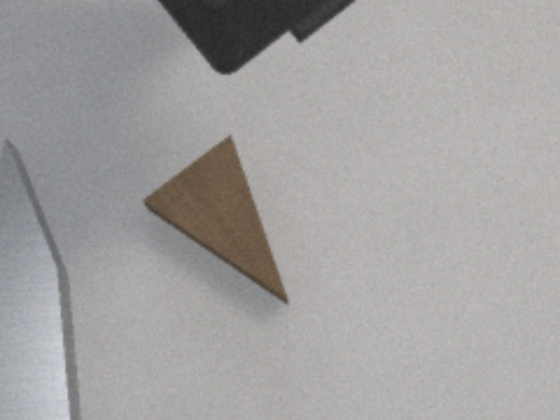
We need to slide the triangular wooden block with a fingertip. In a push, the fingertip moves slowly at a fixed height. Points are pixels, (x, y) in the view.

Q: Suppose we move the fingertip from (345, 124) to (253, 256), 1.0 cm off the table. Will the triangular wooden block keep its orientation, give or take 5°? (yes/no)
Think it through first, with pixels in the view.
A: In the view, it goes mostly down.
The center of mass is at (221, 215).
The push's line passes right of the center of mass.
Pushing down, right of the center of mass, turns it clockwise.
Answer: no
